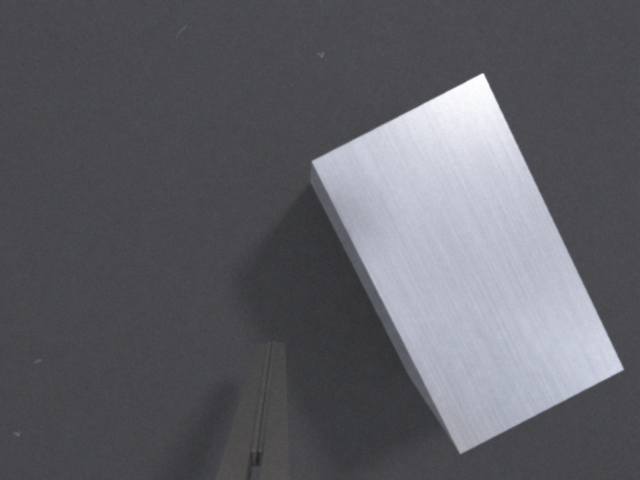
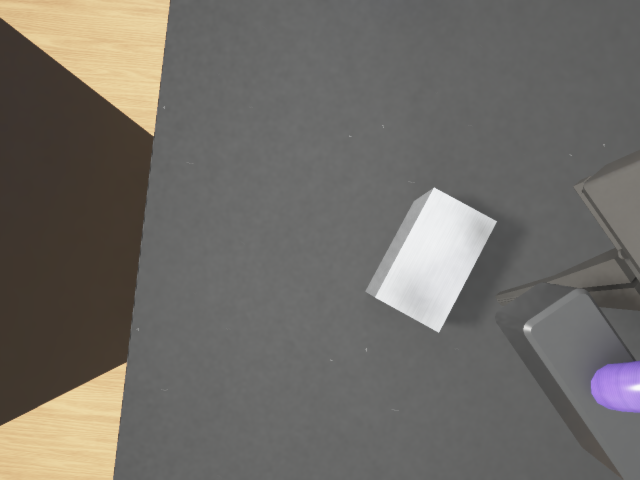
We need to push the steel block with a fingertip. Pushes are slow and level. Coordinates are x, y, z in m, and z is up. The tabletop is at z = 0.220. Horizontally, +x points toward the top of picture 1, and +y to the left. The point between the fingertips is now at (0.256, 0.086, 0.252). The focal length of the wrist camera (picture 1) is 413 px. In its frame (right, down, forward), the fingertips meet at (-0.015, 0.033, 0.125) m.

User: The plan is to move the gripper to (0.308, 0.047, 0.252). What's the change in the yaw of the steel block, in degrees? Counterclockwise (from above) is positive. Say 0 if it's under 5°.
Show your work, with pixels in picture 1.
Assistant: The push goes from (271, 348) to (403, 174).
In picture 1, it goes mostly up.
The center of mass is at (438, 258). Projected to the push's height, it's at (443, 259).
The push's line passes left of the center of mass.
Pushing up, left of the center of mass, turns it clockwise.
Answer: -32

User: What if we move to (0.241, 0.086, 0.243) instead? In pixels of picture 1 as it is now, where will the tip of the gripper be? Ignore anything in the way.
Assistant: (274, 385)

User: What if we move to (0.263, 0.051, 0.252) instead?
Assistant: (388, 325)

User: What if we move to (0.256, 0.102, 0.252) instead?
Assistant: (219, 348)

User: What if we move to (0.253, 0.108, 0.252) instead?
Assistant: (201, 360)
